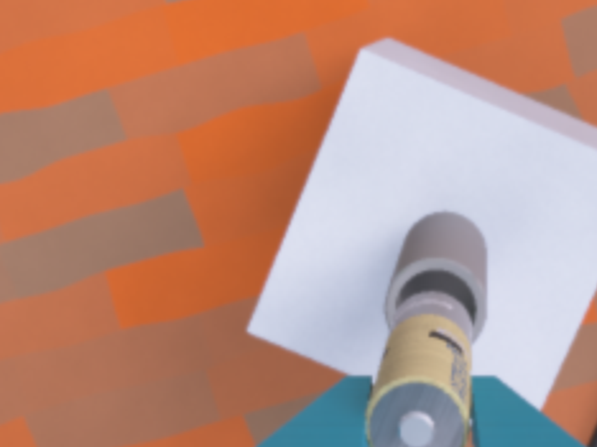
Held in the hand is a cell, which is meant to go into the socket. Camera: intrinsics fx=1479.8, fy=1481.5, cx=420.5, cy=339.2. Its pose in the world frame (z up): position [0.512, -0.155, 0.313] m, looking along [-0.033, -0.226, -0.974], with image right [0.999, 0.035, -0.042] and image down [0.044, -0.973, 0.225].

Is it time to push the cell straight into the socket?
Yes. It's lined up and straight, so push it straight in.

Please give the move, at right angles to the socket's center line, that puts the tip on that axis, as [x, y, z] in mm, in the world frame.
[0.1, 0.1, 0.0]

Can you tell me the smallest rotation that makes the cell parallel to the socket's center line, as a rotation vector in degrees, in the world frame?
[0, 0, 0]

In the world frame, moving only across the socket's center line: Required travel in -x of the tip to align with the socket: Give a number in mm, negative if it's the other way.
0

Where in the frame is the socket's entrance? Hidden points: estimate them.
[435, 309]

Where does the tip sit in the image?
[431, 331]

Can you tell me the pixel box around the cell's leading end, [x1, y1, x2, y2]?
[392, 292, 471, 369]

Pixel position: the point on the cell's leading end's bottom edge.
[431, 369]

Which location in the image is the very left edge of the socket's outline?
[395, 309]

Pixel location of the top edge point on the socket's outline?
[435, 269]

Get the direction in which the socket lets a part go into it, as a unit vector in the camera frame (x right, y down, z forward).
[0.04, -0.22, 0.97]

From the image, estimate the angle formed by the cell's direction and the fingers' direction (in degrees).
2.5°

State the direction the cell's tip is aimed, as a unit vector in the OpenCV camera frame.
[0.04, -0.22, 0.97]

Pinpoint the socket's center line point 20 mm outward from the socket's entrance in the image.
[430, 342]

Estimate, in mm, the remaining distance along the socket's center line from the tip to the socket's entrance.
Unclear from nearly end-on: roughly 0 to 20 mm. A side view would settle it.

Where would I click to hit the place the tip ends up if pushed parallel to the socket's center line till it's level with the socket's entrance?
[435, 310]

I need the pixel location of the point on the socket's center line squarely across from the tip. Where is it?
[432, 330]

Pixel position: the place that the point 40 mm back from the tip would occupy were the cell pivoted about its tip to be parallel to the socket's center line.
[418, 417]
